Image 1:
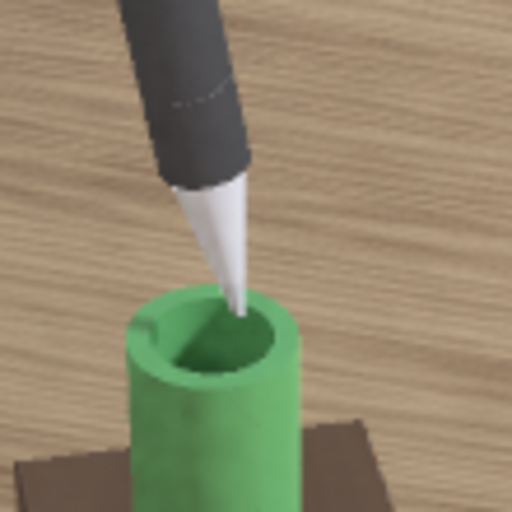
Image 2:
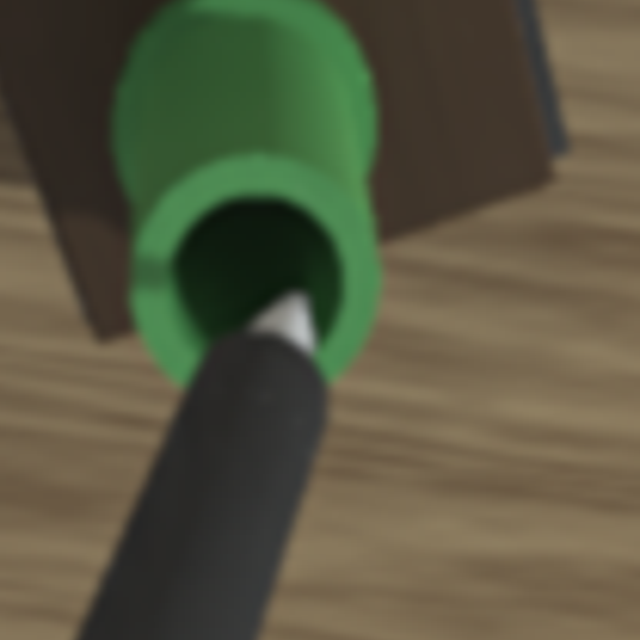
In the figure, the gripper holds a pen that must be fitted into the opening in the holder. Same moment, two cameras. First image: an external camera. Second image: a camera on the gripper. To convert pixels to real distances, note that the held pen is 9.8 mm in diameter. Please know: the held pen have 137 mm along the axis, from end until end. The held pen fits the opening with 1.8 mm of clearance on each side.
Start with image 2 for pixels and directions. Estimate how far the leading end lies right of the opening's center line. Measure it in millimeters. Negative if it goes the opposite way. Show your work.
Leading end at (297, 300), opening at (255, 287)
Gap along the axis ≈ 3.1 mm
Pushed straight in, it lands at (295, 286)
Its miss has a component of 39.7 px right
Scale that way ≈ 13.51 px/mm
Offset = 39.7 / 13.51 = 2.9 mm
Answer: 2.9
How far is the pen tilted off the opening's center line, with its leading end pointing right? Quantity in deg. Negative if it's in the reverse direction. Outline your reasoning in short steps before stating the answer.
Leading end at (297, 300)
50 mm back along its center line: (182, 603)
If it were straight, that would be at (329, 604)
The difference has a component of 146.8 px left
At about 17.27 px/mm, that's 146.8 / 17.27 = 8.5 mm
Its rear end leans asin(8.5 / 50) = 10° that way, so its leading end points right
Answer: 10
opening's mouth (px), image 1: (212, 335)
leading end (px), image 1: (239, 314)
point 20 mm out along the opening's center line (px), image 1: (208, 180)
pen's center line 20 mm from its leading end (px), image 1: (203, 157)
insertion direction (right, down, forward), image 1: [-0.05, 0.73, 0.68]
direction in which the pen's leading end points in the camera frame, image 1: [0.12, 0.73, 0.67]
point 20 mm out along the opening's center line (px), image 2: (263, 389)
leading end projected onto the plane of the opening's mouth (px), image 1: (239, 338)
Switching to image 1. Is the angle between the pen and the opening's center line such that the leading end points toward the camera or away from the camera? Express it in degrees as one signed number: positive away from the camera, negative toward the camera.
-1
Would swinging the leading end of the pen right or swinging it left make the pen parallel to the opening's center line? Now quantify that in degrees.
10° left
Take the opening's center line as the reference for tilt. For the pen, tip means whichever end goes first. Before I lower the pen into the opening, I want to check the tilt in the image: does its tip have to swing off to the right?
No
